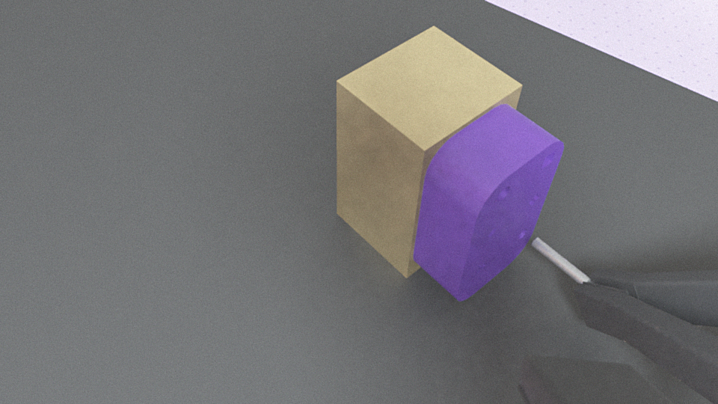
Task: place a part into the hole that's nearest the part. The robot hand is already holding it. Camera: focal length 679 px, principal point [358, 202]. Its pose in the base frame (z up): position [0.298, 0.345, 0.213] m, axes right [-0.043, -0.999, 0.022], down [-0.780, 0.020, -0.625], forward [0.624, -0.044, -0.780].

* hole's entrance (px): [522, 234]
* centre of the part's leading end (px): [534, 241]
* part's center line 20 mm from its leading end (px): [580, 277]
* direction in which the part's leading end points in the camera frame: [-0.66, -0.59, 0.46]
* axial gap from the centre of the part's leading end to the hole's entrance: 4.5 mm
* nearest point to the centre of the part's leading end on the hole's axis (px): [532, 242]
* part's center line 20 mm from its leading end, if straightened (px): [580, 277]
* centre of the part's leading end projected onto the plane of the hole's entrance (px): [524, 233]

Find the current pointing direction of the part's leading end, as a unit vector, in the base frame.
[0.78, 0.63, 0.00]

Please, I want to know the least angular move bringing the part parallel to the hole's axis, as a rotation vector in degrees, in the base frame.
[0, 0, 0]

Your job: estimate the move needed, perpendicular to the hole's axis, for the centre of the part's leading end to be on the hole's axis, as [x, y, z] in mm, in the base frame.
[-0.7, 0.9, 0.3]
